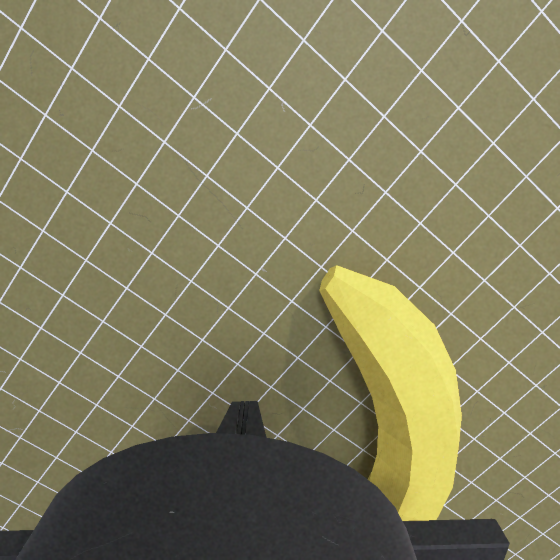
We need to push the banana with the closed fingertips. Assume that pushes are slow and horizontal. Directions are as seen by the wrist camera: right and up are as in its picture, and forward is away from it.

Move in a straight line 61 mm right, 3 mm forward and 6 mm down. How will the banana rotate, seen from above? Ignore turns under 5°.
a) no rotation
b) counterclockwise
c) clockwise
c

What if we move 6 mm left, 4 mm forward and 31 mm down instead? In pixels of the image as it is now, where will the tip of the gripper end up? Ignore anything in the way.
[229, 486]
